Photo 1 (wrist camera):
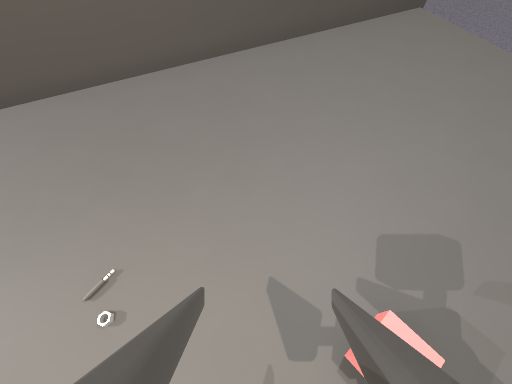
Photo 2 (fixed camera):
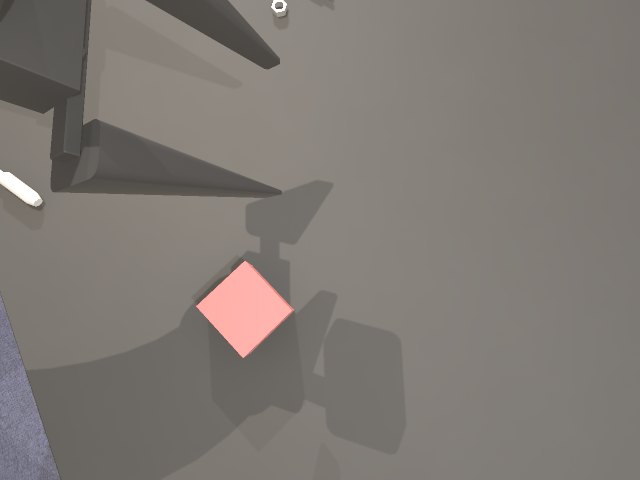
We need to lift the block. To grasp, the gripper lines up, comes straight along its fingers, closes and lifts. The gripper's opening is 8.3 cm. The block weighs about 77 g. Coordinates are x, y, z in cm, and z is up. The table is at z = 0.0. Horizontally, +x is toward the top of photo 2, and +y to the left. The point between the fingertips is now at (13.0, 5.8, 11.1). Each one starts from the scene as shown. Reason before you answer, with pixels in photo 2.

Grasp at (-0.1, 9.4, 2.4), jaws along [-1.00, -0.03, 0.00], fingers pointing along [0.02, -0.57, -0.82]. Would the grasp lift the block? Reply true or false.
Open fingertips: (237, 281) and (236, 390)
Their height above the table: 2.4 cm
Way in: a finger hits the block at (224, 280).
Answer: false

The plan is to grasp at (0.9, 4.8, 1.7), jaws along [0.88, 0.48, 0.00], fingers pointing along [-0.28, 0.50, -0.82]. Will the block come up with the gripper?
Open fingertips: (272, 274) and (321, 367)
Their height above the table: 1.7 cm
Way in: clear.
The fingers overlap it by 1.1 cm from their tips.
They only catch its edge, so the first finger pushes it aside.
Answer: No

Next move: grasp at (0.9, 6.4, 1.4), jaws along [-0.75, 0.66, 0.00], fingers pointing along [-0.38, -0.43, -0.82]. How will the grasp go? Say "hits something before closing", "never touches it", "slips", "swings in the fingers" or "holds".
Open fingertips: (241, 361) and (311, 282)
Their height above the table: 1.4 cm
Way in: clear.
The fingers overlap it by 2.6 cm from their tips.
Width at the pads: 5.1 cm
Once gripped, the pads press on it head-on.
Weight: about 77 g
Center of mass: (247, 308)
The pads can hold that.
Answer: holds
